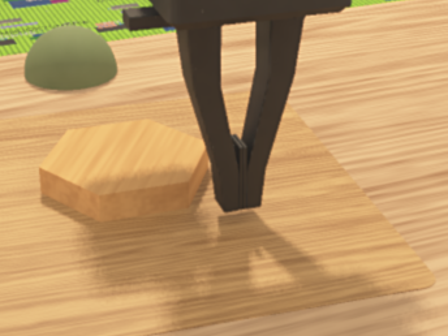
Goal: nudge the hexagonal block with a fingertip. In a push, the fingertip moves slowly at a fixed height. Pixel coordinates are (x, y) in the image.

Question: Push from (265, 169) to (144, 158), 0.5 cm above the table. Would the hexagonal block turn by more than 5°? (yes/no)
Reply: yes
